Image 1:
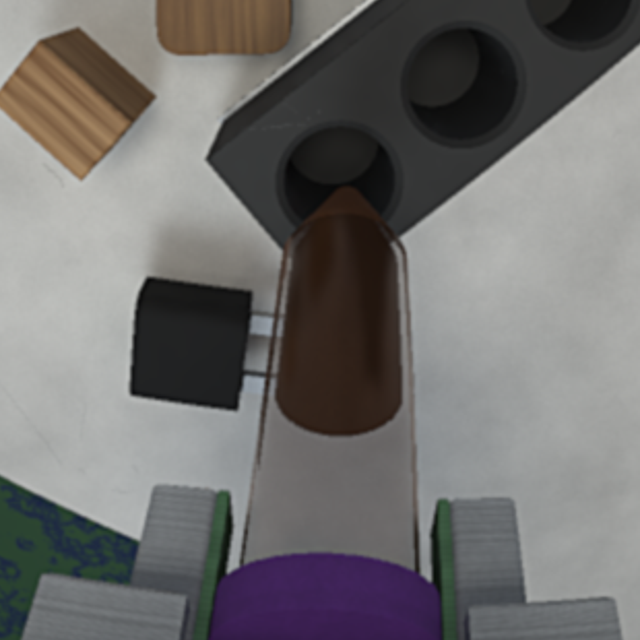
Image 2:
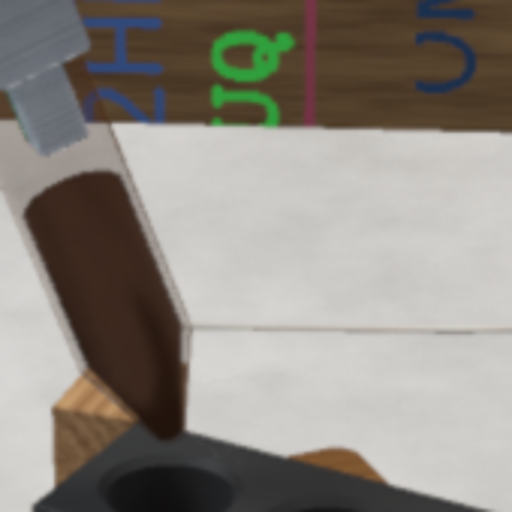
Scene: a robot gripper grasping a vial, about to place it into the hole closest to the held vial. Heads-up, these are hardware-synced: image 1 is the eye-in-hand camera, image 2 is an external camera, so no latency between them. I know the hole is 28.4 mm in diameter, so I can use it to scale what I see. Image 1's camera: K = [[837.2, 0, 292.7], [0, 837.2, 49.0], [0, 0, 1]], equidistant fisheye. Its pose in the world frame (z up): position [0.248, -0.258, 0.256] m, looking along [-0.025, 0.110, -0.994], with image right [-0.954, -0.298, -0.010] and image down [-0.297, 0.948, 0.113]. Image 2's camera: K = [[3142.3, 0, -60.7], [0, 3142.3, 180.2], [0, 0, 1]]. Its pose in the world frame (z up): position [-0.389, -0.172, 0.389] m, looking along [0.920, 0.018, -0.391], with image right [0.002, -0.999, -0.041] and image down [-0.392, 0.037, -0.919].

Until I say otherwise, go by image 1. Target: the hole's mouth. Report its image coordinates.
[339, 183]
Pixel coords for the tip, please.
[346, 198]
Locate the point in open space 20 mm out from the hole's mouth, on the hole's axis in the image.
[343, 206]
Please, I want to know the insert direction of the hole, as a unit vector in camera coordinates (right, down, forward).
[0.01, -0.11, 0.99]
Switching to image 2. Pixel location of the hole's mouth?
[170, 487]
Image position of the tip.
[171, 435]
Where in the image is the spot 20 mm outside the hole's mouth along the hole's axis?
[169, 406]
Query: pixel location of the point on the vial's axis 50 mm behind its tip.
[92, 244]
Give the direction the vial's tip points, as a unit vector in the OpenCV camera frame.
[0.37, 0.84, 0.39]
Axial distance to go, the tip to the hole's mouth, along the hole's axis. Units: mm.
13.6 mm
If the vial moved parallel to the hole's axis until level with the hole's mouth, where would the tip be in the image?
[172, 489]
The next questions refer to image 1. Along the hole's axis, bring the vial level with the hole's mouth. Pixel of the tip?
[343, 182]
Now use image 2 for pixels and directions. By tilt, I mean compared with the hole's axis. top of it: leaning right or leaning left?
left
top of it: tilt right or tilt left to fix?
right
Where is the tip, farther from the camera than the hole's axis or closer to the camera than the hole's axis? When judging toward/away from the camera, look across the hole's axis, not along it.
Closer
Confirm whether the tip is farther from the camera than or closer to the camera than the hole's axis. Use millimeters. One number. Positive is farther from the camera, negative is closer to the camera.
-0.9
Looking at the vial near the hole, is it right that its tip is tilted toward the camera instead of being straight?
No
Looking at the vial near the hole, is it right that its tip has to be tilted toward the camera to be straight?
Yes
